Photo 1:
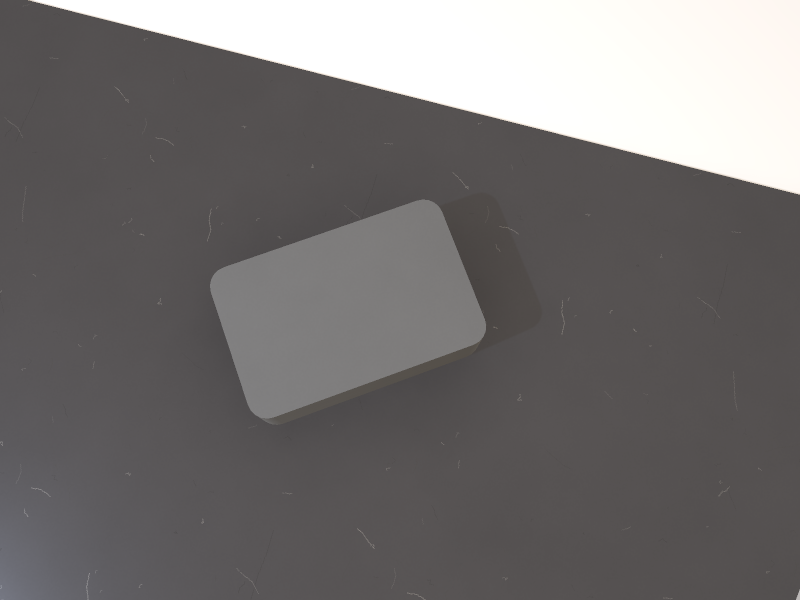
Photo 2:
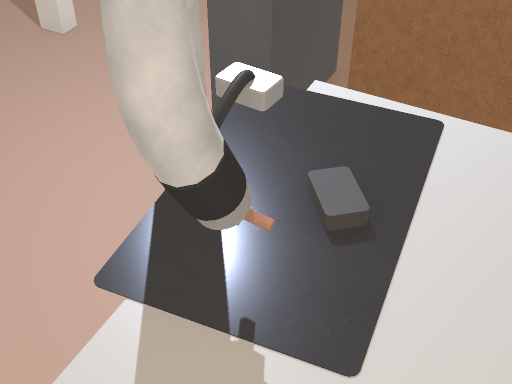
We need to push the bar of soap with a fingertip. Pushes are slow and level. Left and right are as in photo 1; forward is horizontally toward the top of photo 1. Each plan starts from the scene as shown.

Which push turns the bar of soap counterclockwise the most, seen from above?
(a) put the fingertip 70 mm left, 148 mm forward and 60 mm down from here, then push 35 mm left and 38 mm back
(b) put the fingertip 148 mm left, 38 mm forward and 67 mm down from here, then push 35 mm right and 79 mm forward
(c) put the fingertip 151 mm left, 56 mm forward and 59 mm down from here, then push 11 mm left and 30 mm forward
(b)
